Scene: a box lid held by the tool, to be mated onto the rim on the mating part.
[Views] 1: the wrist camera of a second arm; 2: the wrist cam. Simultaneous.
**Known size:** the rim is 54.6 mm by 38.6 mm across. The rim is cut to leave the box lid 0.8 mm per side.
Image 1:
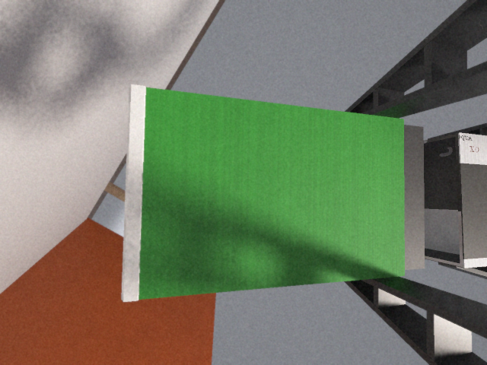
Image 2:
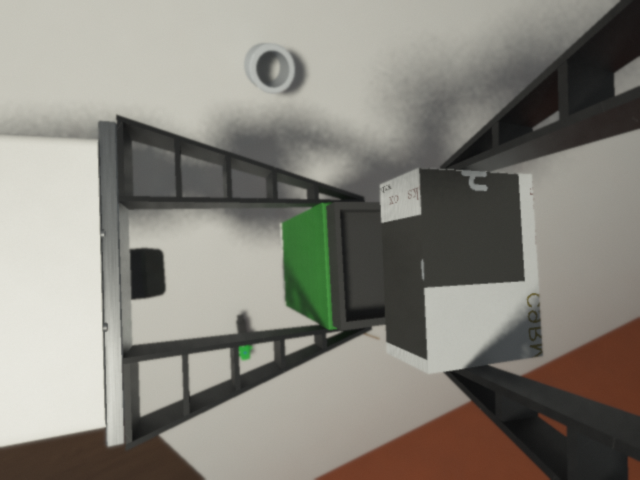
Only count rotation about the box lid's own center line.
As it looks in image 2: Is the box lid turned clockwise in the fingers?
No
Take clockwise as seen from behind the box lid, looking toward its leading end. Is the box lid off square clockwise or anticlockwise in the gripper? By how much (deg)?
3° anticlockwise
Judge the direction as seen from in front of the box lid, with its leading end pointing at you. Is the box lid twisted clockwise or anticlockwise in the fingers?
Clockwise
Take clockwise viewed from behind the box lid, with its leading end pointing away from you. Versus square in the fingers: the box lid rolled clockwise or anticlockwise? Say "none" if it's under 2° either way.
Anticlockwise
